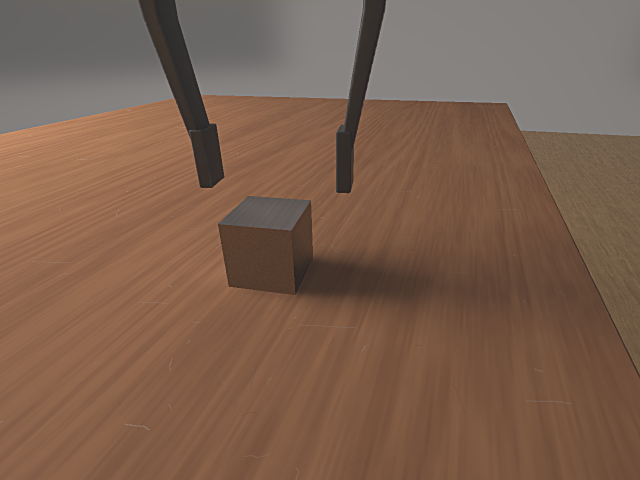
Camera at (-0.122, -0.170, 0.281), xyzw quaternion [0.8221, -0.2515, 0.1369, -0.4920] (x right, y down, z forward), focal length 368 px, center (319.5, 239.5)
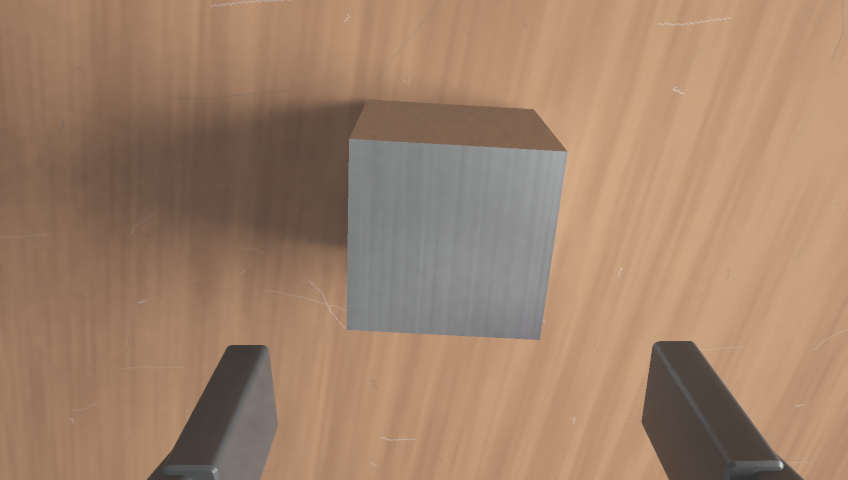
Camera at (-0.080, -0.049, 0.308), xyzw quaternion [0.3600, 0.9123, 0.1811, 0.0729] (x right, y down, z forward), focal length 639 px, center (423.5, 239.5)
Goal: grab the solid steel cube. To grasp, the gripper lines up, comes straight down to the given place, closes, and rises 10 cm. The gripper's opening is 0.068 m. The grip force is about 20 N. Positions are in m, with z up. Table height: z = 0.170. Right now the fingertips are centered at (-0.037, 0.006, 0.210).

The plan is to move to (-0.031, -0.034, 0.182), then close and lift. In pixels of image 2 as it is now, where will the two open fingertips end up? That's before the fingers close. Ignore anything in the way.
(141, 210) and (465, 206)

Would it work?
No.
